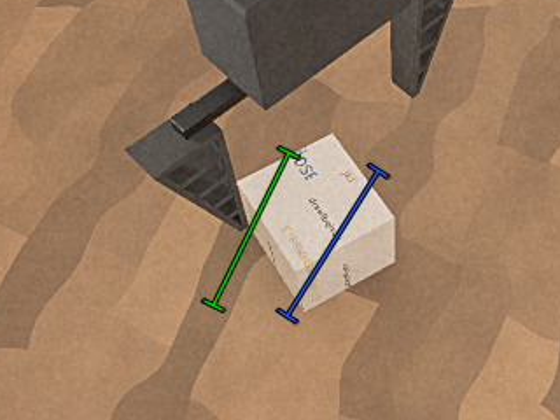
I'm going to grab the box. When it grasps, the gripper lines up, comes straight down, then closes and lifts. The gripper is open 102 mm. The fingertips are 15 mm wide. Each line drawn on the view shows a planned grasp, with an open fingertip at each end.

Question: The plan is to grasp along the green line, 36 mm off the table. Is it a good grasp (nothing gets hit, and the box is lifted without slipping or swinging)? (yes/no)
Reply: no
